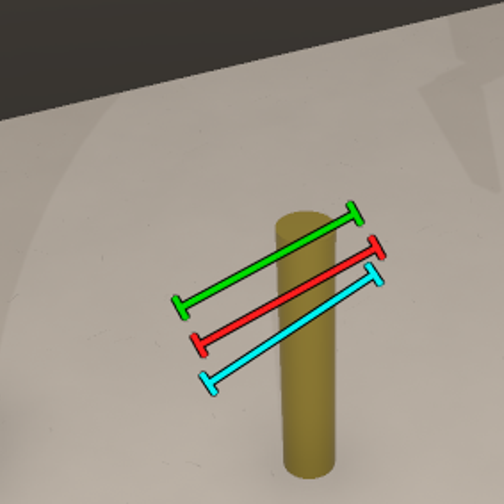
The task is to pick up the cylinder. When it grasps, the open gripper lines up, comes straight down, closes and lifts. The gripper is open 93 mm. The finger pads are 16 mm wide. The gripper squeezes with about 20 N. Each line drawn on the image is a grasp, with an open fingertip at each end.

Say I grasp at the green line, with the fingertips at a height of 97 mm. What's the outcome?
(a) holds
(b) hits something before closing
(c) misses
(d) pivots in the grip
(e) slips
e
